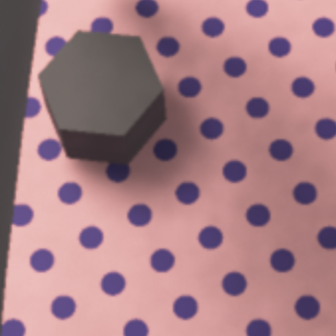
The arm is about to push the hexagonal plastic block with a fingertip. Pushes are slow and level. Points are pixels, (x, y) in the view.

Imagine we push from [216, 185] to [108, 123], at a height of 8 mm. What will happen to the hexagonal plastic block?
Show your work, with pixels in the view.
In the view, it goes mostly left.
The center of mass is at [103, 97]. Projected to the push's height, it's at [104, 105].
The push's line passes below the center of mass.
Pushing left, below the center of mass, turns it clockwise.
Answer: It slides, and turns clockwise by about 20° (seen from above).
